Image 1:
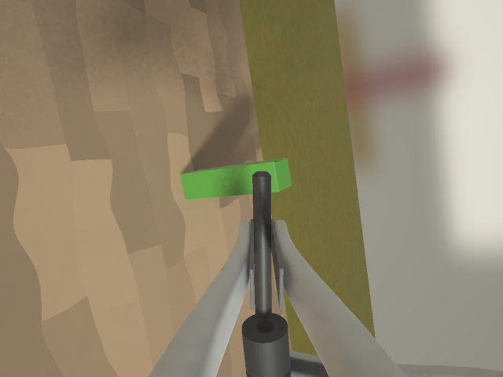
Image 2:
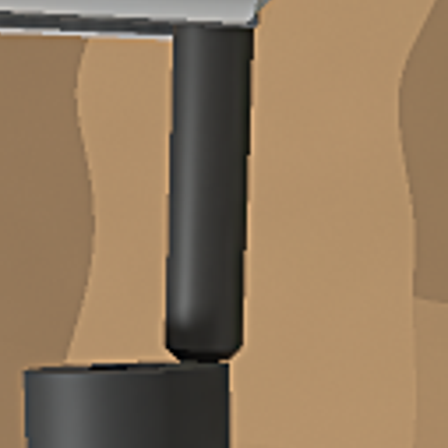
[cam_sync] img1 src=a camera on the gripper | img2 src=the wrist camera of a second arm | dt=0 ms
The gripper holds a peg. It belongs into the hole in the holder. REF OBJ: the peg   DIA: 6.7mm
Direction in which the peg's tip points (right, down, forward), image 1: [0.02, 0.98, 0.22]
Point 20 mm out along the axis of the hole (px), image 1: [260, 279]
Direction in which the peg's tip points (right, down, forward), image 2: [-0.02, 0.99, 0.17]
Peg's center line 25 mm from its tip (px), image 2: [212, 60]
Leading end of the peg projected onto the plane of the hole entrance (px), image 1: [263, 315]
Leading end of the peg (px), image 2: [202, 360]
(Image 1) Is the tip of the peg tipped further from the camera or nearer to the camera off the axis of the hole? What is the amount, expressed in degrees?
Nearer, 2°
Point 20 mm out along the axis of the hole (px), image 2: [119, 127]
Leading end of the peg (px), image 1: [263, 314]
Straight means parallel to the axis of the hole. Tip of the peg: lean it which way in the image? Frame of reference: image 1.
Right
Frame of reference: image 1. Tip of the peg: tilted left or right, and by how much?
Left by 4°
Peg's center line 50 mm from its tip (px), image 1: [261, 191]
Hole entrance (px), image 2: [126, 367]
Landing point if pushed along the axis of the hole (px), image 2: [202, 363]
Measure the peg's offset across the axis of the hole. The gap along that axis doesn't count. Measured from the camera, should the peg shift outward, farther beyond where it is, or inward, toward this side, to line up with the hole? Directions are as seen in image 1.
Inward
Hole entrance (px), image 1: [264, 326]
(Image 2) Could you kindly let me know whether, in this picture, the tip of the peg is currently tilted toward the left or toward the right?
The tip is tilted toward the left.
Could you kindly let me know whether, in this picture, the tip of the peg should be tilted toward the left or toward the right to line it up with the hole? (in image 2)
The tip should be tilted toward the right.
